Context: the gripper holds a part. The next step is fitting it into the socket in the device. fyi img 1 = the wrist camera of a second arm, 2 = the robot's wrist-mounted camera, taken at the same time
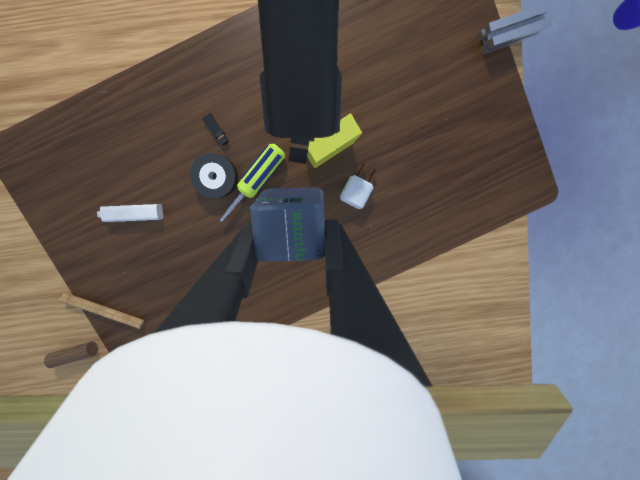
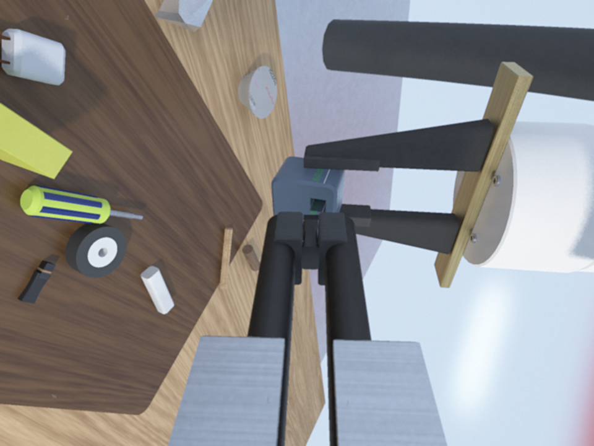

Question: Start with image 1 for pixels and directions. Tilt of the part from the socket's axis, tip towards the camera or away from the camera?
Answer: Away

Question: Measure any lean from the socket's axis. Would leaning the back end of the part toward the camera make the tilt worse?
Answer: Yes

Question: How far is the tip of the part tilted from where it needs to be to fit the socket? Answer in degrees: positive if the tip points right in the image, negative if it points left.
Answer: -10°

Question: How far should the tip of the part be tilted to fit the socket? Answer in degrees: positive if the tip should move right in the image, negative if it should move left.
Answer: +10°
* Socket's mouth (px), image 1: x=292, y=199
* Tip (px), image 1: x=297, y=159
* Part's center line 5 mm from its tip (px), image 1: x=299, y=146
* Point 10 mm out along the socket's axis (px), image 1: x=291, y=174
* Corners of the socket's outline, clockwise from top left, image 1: x=284, y=197, x=302, y=197, x=301, y=202, x=282, y=202
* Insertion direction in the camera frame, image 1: [0.03, 0.93, 0.37]
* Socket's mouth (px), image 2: x=317, y=205
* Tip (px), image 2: x=311, y=220
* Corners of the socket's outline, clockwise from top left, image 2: x=310, y=198, x=325, y=200, x=325, y=213, x=310, y=210
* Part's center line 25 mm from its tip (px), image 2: x=310, y=251
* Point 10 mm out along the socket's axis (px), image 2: x=312, y=218
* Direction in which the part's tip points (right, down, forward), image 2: [0.05, -0.47, 0.88]
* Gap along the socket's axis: 16 mm
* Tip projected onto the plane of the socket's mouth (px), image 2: x=318, y=201
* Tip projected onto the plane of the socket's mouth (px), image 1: x=299, y=200
